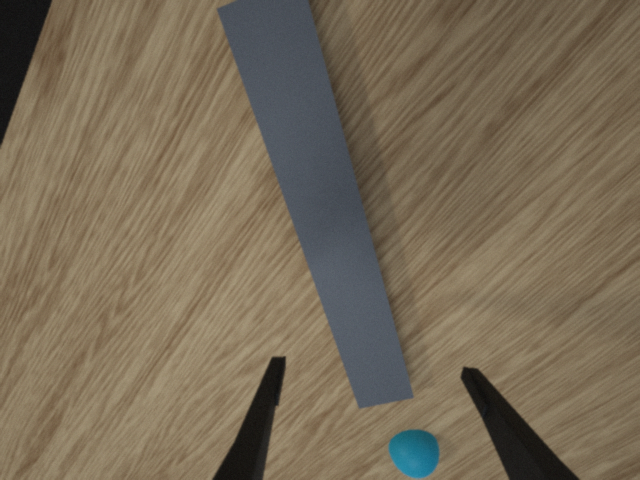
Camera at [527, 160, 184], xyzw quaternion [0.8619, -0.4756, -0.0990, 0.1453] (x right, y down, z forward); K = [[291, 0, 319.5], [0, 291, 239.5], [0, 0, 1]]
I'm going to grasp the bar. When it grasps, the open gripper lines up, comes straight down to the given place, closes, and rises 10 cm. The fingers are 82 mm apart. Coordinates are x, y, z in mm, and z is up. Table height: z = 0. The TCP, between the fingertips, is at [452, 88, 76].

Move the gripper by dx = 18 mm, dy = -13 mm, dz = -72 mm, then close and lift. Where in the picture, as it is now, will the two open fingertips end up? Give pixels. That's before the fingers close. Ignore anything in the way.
[329, 276] and [449, 282]

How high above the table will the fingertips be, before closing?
4 mm

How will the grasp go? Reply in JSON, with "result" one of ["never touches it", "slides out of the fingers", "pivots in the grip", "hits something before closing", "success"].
{"result": "hits something before closing"}

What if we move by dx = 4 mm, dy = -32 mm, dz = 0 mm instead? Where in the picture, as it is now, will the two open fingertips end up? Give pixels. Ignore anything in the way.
[347, 384] and [518, 394]

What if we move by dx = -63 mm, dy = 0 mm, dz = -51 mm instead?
[252, 367] and [368, 373]

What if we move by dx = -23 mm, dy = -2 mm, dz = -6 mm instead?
[269, 384] and [429, 394]

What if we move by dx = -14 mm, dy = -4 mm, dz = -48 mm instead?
[290, 323] and [418, 331]

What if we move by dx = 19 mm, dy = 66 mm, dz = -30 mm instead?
[201, 236] and [361, 244]

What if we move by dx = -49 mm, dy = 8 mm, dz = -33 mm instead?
[244, 369] and [375, 376]

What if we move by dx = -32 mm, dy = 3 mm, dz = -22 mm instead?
[259, 368] and [402, 376]

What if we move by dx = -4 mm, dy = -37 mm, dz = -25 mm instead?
[343, 362] and [487, 370]
